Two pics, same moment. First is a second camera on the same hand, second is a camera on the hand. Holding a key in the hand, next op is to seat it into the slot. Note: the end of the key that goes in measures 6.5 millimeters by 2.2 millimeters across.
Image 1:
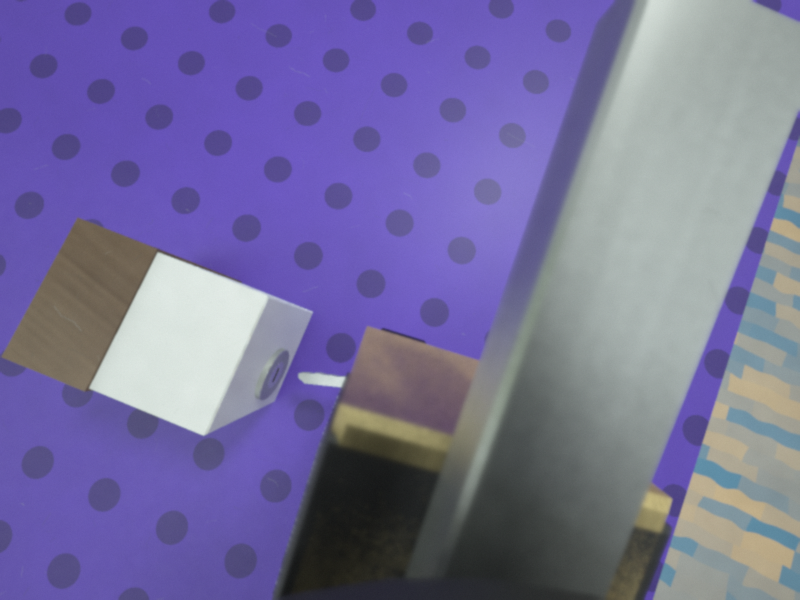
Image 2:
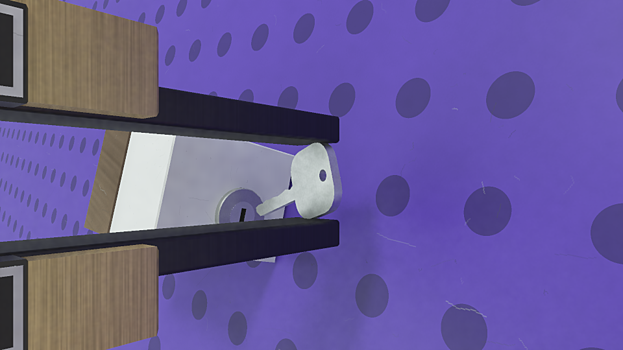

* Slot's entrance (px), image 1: (275, 375)
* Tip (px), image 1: (299, 375)
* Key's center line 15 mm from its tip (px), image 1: (330, 378)
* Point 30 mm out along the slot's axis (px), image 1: (337, 399)
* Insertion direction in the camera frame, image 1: [-0.93, -0.37, 0.03]
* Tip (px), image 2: (258, 209)
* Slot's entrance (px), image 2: (242, 216)
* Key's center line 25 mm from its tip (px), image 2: (288, 194)
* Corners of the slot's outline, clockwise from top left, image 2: (241, 208), (246, 208), (243, 224), (238, 223)
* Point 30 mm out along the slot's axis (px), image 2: (287, 225)
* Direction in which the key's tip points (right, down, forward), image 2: [-0.54, 0.27, 0.80]
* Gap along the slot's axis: 10.0 mm
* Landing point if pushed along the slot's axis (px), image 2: (244, 207)
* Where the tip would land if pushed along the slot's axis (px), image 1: (279, 366)
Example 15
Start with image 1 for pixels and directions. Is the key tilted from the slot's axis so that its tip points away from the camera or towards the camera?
Away
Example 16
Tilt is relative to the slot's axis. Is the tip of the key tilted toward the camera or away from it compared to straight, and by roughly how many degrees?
Away from the camera, 16°
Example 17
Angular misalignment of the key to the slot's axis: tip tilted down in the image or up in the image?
Down
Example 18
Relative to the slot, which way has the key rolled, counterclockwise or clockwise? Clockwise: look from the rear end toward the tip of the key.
Counterclockwise
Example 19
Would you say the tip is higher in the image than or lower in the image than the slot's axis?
Higher
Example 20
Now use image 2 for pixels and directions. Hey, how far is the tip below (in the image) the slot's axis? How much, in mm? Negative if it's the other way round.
-3.9
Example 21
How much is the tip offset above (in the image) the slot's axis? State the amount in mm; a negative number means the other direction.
3.9
